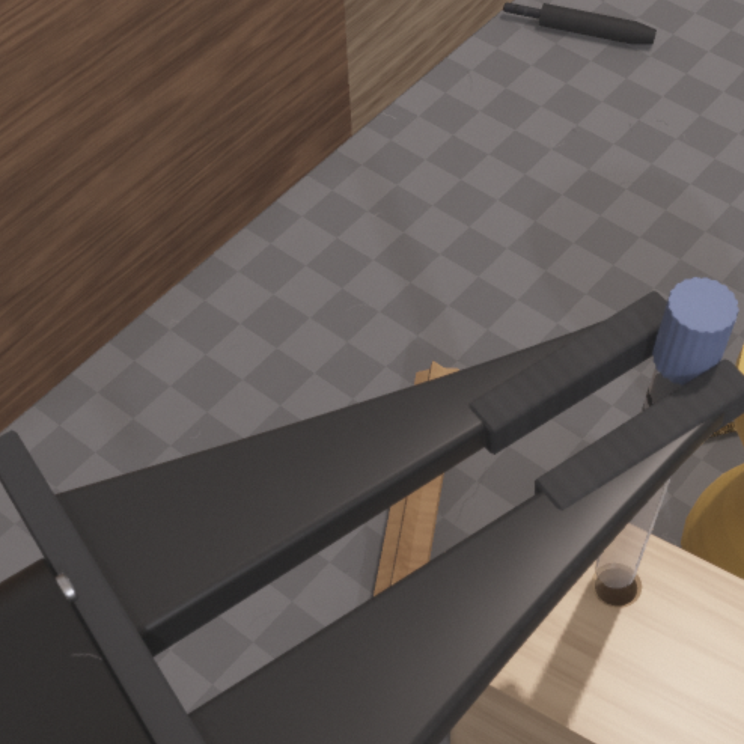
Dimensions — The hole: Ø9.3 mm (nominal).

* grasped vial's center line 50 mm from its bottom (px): (655, 450)
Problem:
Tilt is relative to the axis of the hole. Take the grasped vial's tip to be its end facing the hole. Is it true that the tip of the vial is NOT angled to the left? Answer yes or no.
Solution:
no
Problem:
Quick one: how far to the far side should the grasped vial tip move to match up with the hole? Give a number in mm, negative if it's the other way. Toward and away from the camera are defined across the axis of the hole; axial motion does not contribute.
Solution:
-0.2
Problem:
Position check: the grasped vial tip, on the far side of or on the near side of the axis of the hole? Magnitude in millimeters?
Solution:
far side, 0.2 mm
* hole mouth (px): (616, 585)
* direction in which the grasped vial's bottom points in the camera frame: [-0.01, 0.54, 0.84]
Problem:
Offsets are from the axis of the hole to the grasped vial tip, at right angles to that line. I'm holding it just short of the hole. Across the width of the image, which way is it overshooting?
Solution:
To the left.
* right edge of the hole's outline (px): (637, 590)
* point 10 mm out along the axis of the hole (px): (622, 562)
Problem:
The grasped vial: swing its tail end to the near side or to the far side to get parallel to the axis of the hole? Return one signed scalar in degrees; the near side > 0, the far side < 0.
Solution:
-1
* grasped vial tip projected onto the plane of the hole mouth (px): (612, 582)
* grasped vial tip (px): (614, 571)
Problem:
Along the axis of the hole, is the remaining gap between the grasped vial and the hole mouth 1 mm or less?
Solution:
no
